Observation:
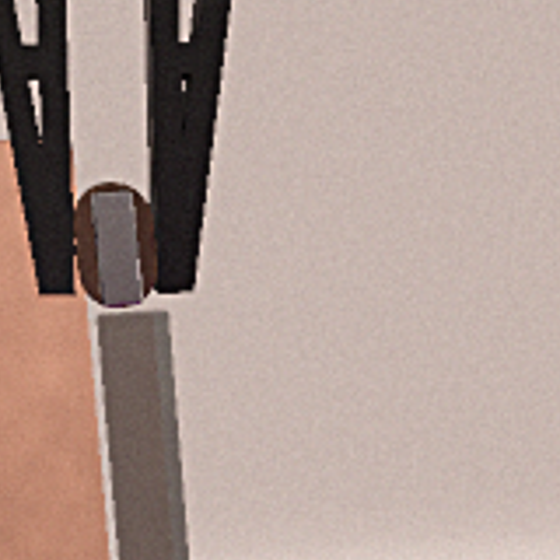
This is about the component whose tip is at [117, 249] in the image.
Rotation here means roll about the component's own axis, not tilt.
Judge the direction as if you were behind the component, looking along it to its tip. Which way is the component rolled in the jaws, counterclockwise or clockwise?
clockwise
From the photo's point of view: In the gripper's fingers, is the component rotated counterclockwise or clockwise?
counterclockwise
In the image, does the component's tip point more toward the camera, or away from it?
toward
